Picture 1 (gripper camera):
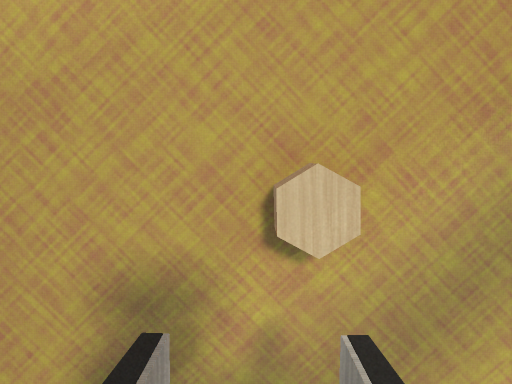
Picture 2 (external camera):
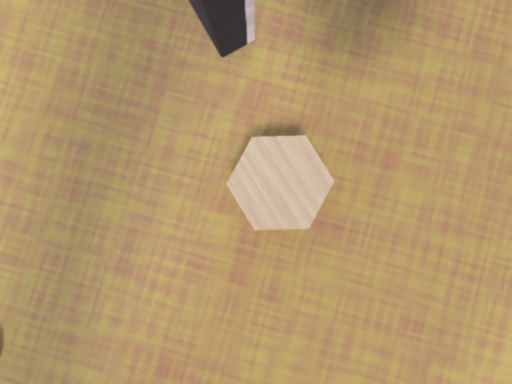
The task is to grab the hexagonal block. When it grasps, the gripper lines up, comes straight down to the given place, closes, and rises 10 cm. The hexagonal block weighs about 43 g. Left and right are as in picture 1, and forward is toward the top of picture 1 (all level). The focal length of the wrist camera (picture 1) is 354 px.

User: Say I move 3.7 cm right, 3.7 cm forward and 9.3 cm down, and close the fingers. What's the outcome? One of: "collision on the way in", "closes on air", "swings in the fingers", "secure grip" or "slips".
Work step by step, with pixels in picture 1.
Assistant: Open fingertips: [264, 219] and [365, 220]
Their height above the table: 2.1 cm
Way in: clear.
The fingers overlap it by 1.3 cm from their tips.
Width at the pads: 4.9 cm
Once gripped, the pads press on it head-on.
Weight: about 43 g
Center of mass: [313, 208], 0.8 cm horizontally from the middle of where it's gripped
The pads can hold that.
Answer: secure grip
